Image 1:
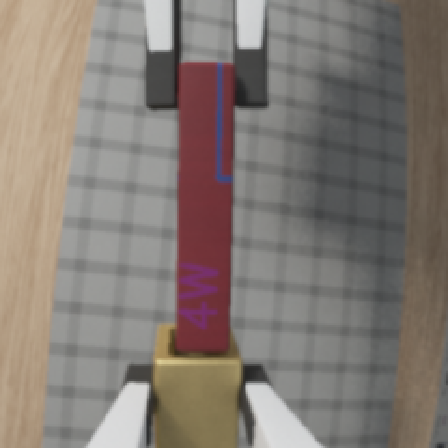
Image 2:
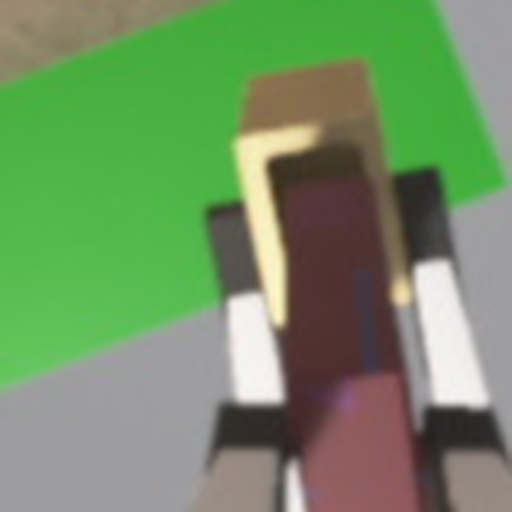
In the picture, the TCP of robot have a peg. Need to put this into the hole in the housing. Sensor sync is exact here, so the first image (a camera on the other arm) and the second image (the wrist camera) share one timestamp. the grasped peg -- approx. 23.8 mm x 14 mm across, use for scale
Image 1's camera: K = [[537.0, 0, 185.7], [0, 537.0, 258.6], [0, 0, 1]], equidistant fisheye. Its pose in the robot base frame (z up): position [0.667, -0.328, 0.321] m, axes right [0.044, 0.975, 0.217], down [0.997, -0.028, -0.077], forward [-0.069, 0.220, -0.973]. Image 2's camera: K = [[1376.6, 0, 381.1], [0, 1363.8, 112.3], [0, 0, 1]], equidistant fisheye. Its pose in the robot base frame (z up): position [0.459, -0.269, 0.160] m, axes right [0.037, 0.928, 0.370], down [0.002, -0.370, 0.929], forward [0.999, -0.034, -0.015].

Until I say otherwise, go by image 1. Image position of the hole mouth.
(196, 341)
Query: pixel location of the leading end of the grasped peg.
(202, 339)
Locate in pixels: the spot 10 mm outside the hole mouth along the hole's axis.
(197, 307)
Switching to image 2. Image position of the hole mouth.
(324, 222)
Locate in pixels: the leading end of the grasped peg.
(338, 247)
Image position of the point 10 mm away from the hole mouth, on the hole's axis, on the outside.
(325, 242)
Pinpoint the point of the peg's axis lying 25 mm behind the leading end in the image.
(343, 304)
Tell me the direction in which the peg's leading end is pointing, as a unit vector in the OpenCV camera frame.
[-0.06, -0.23, 0.97]
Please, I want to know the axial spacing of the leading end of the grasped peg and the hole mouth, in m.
0.002 m
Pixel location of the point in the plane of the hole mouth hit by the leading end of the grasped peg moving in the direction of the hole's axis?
(338, 243)
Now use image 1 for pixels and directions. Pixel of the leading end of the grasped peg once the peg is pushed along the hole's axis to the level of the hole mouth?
(202, 345)
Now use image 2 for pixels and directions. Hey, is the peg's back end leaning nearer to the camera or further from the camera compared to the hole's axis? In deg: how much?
0°
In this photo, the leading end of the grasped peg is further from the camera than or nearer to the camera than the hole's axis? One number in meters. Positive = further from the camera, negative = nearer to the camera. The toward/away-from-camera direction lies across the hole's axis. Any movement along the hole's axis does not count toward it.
0.004
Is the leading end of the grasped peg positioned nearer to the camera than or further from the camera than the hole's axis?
further
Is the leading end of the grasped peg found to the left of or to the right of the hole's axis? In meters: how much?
right, 0.002 m
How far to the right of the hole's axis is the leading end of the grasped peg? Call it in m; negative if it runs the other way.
0.002
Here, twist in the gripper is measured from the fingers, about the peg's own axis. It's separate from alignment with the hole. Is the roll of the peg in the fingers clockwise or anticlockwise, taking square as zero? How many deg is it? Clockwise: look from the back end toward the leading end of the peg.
anticlockwise, 10°
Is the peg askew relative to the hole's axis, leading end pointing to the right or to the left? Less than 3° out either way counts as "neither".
neither
